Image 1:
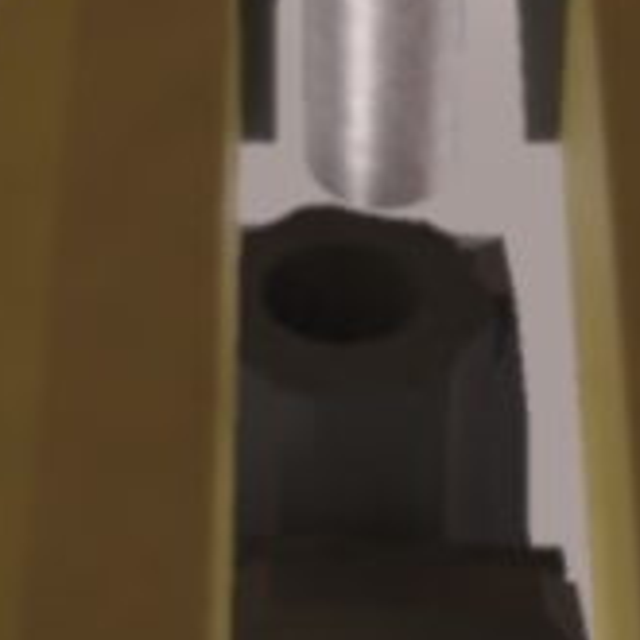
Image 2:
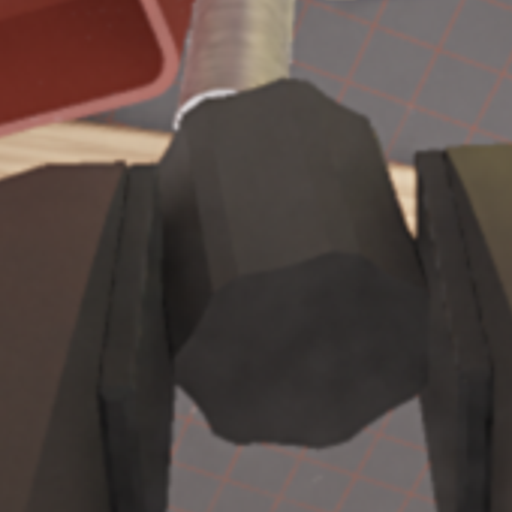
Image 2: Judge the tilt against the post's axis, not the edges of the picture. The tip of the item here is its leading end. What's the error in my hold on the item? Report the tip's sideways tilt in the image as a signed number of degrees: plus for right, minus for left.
-11°

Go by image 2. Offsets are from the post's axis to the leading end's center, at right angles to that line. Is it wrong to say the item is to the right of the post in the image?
No

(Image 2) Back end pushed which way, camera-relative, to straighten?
Away from the camera.

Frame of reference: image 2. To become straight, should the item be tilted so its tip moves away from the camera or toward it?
It should be tilted so its tip moves toward the camera.

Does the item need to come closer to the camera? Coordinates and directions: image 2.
No.

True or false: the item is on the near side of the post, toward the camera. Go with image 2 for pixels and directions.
True
